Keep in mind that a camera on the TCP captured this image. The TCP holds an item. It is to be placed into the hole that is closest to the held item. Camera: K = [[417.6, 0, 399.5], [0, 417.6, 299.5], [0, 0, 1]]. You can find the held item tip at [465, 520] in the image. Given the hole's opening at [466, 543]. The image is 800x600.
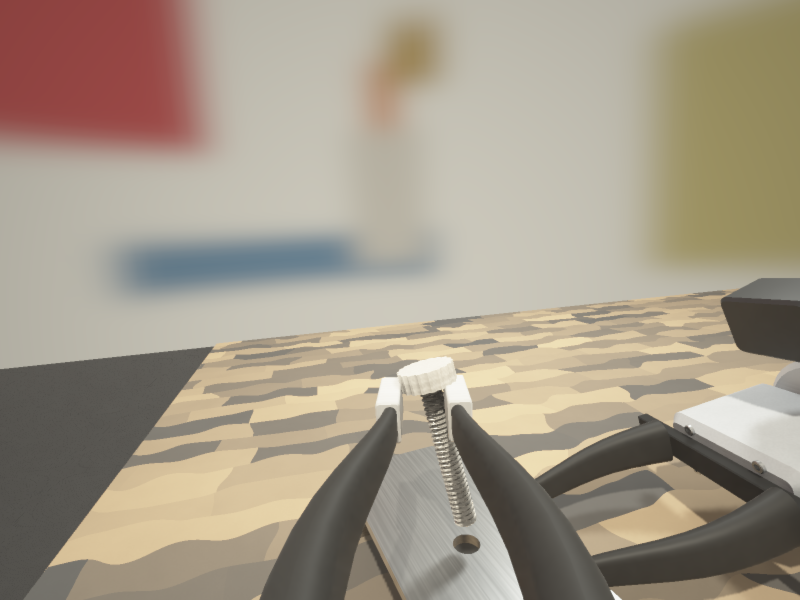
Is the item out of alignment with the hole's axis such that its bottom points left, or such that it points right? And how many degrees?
13° right

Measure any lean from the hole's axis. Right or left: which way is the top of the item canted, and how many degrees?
Left, 13 degrees

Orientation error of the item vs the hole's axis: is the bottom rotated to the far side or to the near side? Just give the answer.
Near side

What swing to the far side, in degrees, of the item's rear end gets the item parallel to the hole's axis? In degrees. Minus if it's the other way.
-3

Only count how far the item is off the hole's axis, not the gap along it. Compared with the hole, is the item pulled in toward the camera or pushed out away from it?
Pulled in

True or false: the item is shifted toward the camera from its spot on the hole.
True

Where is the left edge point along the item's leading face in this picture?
[454, 522]

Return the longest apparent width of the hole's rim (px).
28

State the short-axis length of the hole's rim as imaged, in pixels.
20

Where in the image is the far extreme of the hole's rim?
[466, 534]

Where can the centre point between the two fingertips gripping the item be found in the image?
[422, 393]

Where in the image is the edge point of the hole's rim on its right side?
[480, 544]

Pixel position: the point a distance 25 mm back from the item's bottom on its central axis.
[447, 451]

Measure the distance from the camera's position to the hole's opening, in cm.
17.1 cm

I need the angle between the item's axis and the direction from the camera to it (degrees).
57

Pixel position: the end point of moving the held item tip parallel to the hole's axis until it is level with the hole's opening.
[466, 546]
